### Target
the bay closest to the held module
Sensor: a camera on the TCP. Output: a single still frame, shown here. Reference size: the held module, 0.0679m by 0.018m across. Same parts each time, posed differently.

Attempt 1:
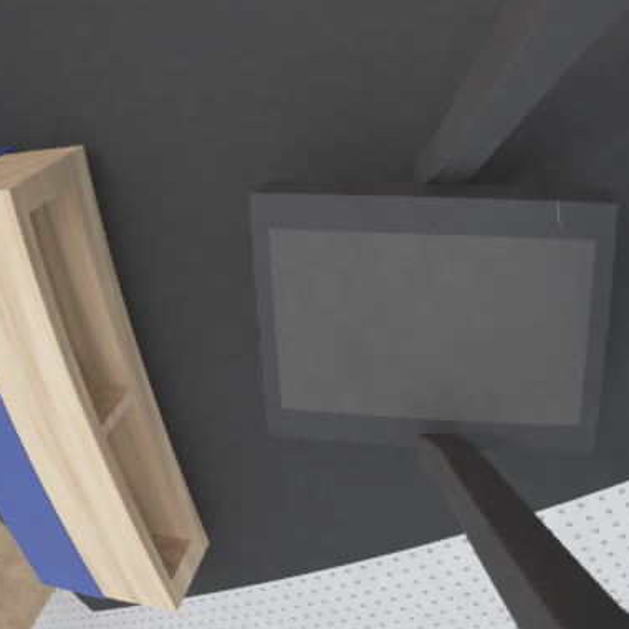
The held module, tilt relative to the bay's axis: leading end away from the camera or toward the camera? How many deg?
2° toward
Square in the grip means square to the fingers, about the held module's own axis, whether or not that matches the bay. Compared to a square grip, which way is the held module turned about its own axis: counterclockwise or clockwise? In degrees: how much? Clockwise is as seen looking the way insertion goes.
20° counterclockwise
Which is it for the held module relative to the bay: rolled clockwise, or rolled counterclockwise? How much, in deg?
9° clockwise
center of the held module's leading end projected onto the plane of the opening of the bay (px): (83, 307)
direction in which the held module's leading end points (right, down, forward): [-1.00, -0.04, 0.09]
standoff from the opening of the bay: 62 mm

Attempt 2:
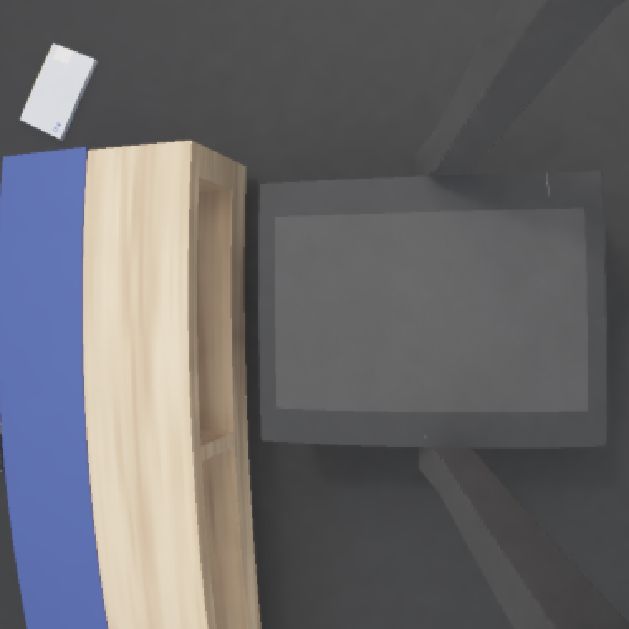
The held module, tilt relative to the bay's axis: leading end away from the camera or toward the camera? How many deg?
0°
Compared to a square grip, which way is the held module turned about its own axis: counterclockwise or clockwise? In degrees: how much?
0°
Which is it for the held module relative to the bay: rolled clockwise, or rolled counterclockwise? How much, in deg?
0°
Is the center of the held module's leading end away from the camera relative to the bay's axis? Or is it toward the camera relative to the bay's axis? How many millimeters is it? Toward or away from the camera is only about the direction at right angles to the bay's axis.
0 mm
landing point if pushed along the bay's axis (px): (215, 311)
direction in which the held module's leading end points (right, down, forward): [-0.99, 0.02, 0.12]
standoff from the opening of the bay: 17 mm
